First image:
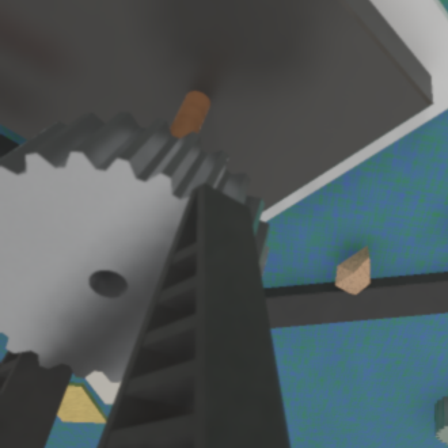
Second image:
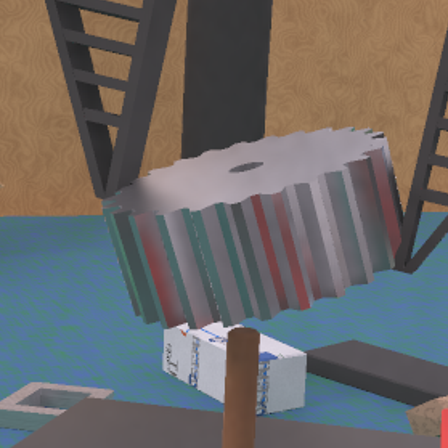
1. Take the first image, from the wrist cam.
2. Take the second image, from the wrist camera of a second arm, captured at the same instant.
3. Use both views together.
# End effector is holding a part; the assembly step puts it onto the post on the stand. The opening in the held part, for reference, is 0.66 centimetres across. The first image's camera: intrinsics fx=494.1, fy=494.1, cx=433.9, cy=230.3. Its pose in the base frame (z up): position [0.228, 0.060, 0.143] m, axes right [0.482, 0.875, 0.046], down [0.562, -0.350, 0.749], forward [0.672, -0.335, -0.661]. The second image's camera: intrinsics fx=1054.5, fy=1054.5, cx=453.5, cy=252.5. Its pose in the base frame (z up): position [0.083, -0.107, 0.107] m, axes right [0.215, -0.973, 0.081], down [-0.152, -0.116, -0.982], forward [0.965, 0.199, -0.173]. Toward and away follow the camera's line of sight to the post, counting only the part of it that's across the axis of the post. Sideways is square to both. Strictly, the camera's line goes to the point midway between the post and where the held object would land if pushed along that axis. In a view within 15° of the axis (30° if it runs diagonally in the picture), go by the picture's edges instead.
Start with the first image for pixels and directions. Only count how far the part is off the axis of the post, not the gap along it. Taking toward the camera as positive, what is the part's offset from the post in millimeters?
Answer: -5.1 mm

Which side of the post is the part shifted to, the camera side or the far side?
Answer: The far side, 5.1 mm.

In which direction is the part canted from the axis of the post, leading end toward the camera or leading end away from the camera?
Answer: Away

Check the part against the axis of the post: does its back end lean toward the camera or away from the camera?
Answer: Toward

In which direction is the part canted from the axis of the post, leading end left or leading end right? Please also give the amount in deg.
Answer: 5° right
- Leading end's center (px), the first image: (146, 227)
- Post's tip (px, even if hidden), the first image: (162, 176)
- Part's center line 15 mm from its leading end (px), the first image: (120, 266)
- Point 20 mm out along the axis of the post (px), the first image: (132, 242)
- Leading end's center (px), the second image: (273, 270)
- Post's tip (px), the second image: (243, 330)
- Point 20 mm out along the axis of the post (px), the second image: (248, 227)
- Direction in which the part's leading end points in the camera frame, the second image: [0.19, 0.93, 0.31]
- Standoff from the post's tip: 11.6 mm
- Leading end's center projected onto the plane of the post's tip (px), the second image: (270, 329)
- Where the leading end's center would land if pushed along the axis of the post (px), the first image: (162, 191)

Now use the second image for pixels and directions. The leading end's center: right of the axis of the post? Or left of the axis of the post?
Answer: Right

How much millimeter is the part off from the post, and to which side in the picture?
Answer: 5.0 mm to the right

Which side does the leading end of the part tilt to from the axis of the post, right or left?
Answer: Right

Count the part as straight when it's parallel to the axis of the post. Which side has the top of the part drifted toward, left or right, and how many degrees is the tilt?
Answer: Left, 17°

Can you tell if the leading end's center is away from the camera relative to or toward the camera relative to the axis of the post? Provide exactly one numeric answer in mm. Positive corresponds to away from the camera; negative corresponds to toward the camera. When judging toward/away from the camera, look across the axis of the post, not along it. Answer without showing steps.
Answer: 1.4

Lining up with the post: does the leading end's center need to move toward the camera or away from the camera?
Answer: Toward
